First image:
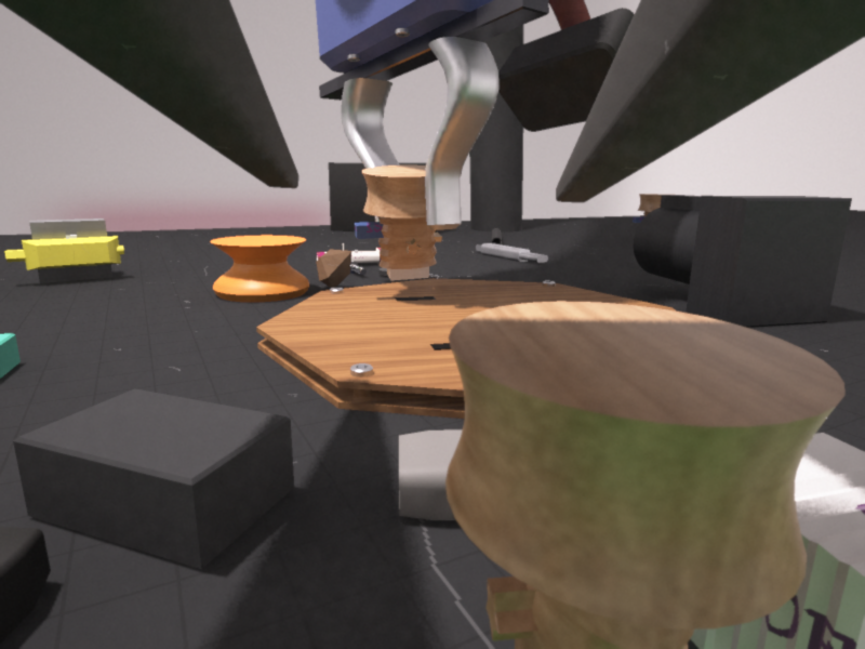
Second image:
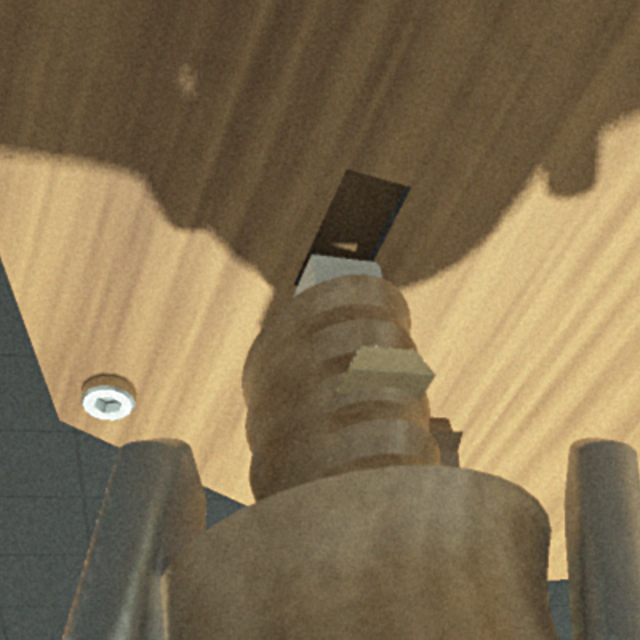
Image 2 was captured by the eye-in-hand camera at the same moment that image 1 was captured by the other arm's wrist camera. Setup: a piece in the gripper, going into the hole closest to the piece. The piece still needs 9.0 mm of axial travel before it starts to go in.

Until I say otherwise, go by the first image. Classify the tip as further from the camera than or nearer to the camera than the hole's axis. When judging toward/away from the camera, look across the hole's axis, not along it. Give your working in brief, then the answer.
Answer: The first image: tip at (408, 276), hole at (415, 298)
The second image: tip at (319, 311), hole at (350, 237)
Let g be the gap along the axis, d the offset away from the first image's camera, and s the offset to the right in the first image
s ≈ -3.0 mm
In the first image it looks 9.2 mm out along the axis: 0.98 g + 0.21 d = 9.2
In the second image it looks -3.2 mm across the axis (right is positive): -0.86 d + 0.52 s = -3.2
Solving: g = 9.0 mm, d = 1.9 mm
Answer: further

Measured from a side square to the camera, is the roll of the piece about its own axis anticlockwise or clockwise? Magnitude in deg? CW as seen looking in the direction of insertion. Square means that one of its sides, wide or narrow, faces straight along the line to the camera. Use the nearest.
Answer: 12° anticlockwise

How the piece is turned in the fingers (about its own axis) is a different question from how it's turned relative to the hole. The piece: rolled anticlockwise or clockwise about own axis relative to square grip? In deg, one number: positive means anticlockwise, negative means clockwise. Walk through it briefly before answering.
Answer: Across its tip, its midline runs from (389, 278) to (426, 275)
Square in the fingers, that would run from (392, 280) to (423, 273)
So it's rolled about 23° clockwise
Answer: -23

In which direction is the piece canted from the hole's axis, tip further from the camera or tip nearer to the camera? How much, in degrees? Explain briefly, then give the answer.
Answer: If it were straight, the piece would be seen about 80° from end-on
It's seen about 71° from end-on
Its tail end leans 80 - 71 = 9° nearer to the camera, so its tip points further from the camera
Answer: 9° further

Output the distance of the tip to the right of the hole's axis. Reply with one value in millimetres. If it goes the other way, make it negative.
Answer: -3.0

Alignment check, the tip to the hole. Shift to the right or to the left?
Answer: right

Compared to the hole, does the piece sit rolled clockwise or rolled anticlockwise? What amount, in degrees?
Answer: 2° anticlockwise
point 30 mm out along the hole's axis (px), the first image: (415, 226)
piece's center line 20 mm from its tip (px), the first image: (407, 230)
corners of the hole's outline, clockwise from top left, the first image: (394, 297), (432, 296), (436, 299), (396, 301)
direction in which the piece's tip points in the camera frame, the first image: [0.00, 0.92, 0.40]
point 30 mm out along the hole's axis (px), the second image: (353, 478)
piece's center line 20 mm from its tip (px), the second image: (344, 490)
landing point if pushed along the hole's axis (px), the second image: (320, 249)
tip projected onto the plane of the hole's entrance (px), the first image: (408, 297)

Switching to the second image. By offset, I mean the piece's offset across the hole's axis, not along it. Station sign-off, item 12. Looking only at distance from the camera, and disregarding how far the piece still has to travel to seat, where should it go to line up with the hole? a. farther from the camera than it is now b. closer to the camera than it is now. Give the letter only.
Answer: b

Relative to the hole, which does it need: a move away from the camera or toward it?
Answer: toward
